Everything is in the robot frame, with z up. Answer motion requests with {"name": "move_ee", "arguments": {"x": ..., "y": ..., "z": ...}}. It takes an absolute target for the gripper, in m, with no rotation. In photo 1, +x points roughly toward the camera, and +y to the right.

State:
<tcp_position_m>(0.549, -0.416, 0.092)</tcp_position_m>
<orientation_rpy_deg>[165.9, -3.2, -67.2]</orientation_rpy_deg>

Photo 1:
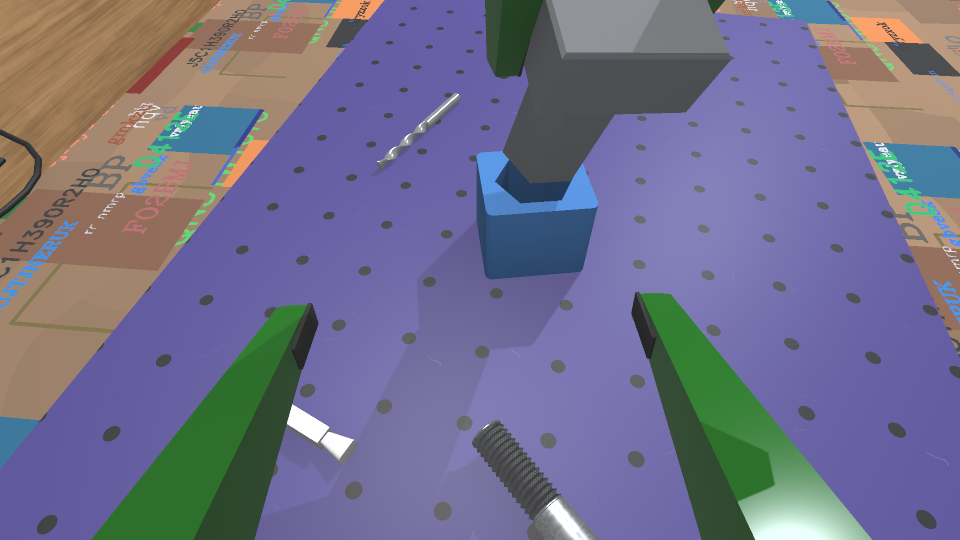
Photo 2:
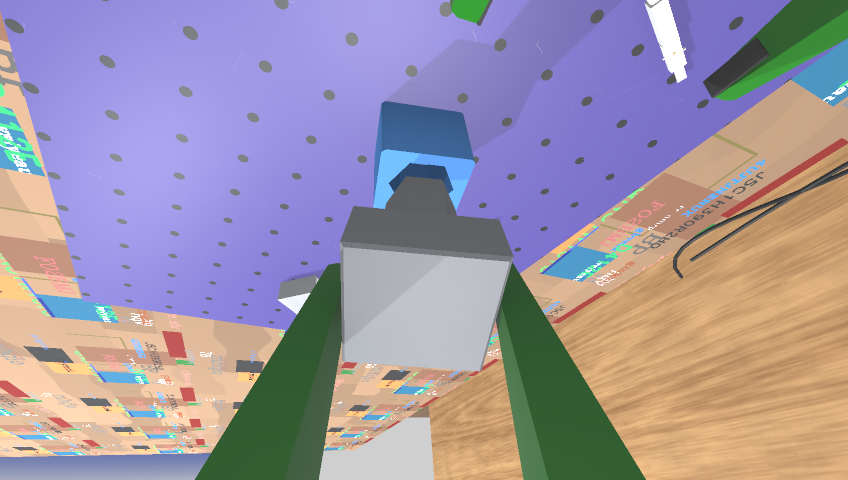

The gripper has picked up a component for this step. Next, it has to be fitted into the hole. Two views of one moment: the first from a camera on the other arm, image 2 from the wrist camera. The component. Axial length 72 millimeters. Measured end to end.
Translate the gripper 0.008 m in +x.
{"name": "move_ee", "arguments": {"x": 0.557, "y": -0.416, "z": 0.092}}
